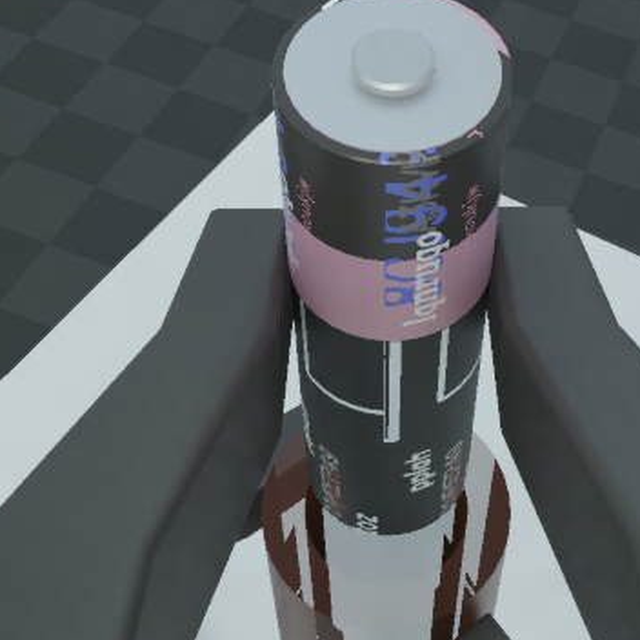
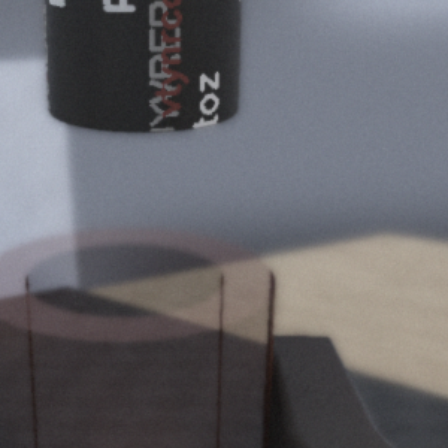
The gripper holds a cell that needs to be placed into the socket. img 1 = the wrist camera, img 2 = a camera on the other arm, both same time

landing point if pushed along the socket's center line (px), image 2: (144, 282)

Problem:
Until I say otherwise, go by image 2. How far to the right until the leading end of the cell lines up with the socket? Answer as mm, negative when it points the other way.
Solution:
-2.0

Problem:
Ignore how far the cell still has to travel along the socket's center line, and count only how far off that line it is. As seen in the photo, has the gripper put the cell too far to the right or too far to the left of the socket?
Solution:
It has put it too far to the right.

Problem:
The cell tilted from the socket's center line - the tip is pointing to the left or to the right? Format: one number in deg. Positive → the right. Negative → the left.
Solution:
0
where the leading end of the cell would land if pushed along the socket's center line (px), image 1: (387, 525)
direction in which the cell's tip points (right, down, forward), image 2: [0.00, 0.90, 0.44]

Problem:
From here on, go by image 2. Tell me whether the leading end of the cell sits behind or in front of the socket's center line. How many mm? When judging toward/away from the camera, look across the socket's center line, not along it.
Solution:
in front, 1.4 mm

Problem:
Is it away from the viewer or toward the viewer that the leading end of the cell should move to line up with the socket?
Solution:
away
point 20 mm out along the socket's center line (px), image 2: (121, 82)
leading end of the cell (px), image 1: (388, 461)
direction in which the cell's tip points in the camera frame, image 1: [-0.03, 0.61, 0.79]
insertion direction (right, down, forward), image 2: [0.00, 0.90, 0.44]
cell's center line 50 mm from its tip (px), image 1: (391, 190)
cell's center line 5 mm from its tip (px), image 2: (143, 58)
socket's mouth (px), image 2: (124, 277)
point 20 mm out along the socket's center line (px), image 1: (387, 431)
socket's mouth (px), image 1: (386, 507)
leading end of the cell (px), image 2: (143, 111)
